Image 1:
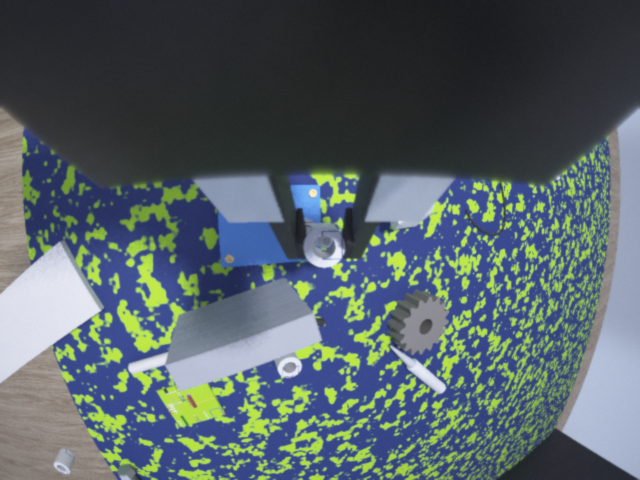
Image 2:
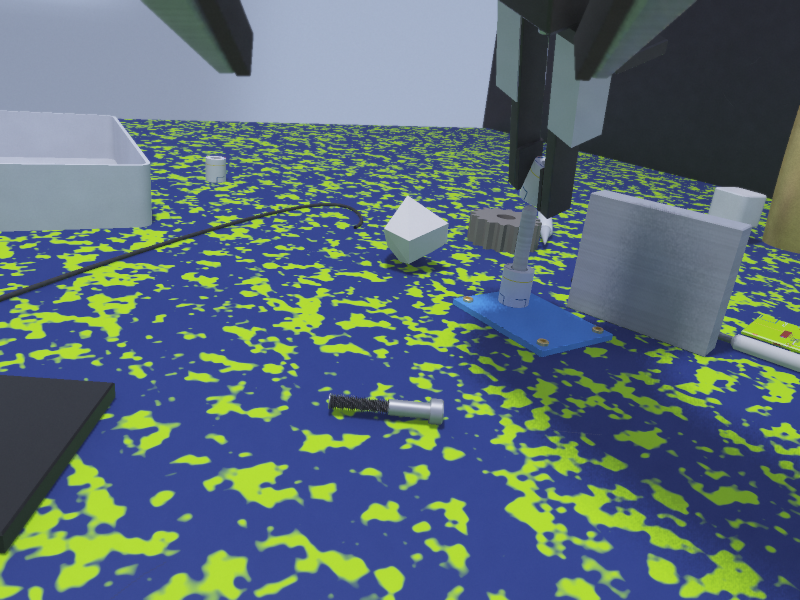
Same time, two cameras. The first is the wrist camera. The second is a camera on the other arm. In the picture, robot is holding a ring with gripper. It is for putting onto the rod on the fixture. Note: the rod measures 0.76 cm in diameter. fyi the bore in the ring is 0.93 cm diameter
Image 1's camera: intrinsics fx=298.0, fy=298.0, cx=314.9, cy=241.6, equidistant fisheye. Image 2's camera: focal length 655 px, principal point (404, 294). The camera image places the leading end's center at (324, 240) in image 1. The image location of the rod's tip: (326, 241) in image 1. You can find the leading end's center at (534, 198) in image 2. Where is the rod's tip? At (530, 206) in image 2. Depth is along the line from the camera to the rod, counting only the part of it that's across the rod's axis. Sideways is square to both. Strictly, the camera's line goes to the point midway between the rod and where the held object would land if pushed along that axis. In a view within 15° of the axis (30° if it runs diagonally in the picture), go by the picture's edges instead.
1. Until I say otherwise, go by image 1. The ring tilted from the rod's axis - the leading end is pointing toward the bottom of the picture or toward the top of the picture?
up
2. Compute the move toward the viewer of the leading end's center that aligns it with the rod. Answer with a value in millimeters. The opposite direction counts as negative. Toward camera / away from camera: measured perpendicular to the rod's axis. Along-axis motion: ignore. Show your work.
Image 1: leading end at (324, 240), rod at (326, 241)
Image 2: leading end at (534, 198), rod at (530, 206)
Let g be the gap along the axis, d the offset away from image 1's camera, and s the offset downward in image 1
s ≈ -0.1 mm
In image 1 it looks -1.3 mm out along the axis: 0.38 g + 0.93 d = -1.3
In image 2 it looks 3.9 mm out along the axis: 0.98 g + 0.19 d + 0.08 s = 3.9
Solving: g = 4.6 mm, d = -3.3 mm
Answer: -3.3
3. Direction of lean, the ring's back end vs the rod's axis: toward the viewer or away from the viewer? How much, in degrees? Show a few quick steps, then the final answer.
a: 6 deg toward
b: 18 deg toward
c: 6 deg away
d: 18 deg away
Leading end at (324, 240)
10 mm back along its center line: (324, 243)
If it were straight, that would be at (332, 243)
The difference has a component of 6.7 px toward the viewer
At about 2.14 px/mm, that's 6.7 / 2.14 = 3.1 mm
Its back end leans asin(3.1 / 10) = 18° that way, so its leading end points away from the viewer
Answer: b
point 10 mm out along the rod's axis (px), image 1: (334, 244)
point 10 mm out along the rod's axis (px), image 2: (534, 186)
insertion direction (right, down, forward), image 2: [-0.11, 0.93, 0.36]
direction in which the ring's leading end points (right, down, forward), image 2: [-0.29, 0.75, 0.60]
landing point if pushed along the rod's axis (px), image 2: (532, 207)
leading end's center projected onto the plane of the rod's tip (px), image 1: (320, 238)
